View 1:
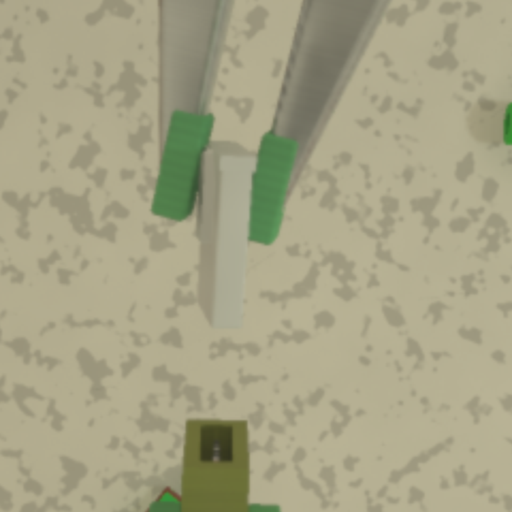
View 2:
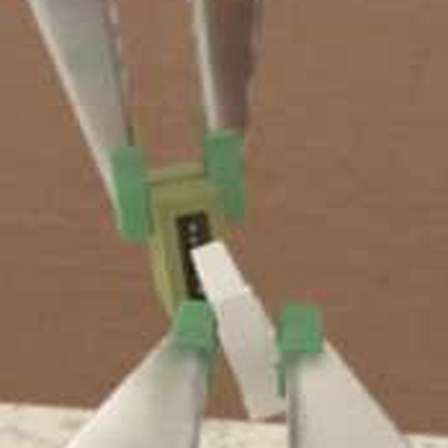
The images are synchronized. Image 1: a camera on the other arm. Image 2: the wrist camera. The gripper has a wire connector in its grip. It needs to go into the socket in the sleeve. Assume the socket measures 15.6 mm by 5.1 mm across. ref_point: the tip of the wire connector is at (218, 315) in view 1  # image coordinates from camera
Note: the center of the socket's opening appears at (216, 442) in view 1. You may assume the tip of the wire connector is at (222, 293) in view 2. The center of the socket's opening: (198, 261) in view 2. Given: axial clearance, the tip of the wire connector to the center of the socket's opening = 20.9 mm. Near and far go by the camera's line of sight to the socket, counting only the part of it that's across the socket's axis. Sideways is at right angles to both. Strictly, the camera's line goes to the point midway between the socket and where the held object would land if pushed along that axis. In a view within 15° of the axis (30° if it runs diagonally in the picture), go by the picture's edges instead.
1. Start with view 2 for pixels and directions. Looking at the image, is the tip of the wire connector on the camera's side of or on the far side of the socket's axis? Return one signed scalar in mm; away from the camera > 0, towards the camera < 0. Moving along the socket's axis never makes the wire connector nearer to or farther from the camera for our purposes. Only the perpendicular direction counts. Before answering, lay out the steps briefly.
View 2: tip at (222, 293), socket at (198, 261)
View 1: tip at (218, 315), socket at (216, 442)
Let g be the gap along the axis, d the offset away from view 2's camera, and s the offset to the right in view 2
s ≈ 0.7 mm
In view 2 it looks 5.5 mm out along the axis: 0.33 g + 0.95 d = 5.5
In view 1 it looks 18.8 mm out along the axis: 0.93 g + 0.34 d - 0.13 s = 18.8
Solving: g = 20.8 mm, d = -1.5 mm
So: -1.5

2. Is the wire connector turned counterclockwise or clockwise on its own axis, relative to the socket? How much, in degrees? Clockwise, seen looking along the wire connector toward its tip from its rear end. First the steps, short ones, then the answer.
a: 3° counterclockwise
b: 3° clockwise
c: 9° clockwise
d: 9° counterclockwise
Across its tip, its midline runs from (207, 298) to (237, 288)
Matched to the socket, that would run from (206, 296) to (238, 290)
So it's rolled about 9° counterclockwise
So: d

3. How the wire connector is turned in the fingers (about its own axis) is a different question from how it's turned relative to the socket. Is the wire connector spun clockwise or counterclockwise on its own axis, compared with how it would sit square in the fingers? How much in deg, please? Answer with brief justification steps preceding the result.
Across its tip, its midline runs from (207, 298) to (237, 288)
Square in the fingers, that would run from (206, 293) to (238, 293)
So it's rolled about 19° counterclockwise
So: 19° counterclockwise
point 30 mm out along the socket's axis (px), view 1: (220, 252)
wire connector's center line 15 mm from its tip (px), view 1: (224, 214)
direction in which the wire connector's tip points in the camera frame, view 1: [-0.05, 0.94, 0.33]
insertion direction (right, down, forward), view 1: [-0.01, 0.94, 0.34]
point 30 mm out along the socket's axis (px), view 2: (236, 325)
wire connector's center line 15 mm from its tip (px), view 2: (239, 330)
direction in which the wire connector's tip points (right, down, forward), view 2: [-0.13, -0.26, 0.96]
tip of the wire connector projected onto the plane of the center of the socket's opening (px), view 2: (197, 251)
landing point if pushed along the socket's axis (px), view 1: (215, 446)
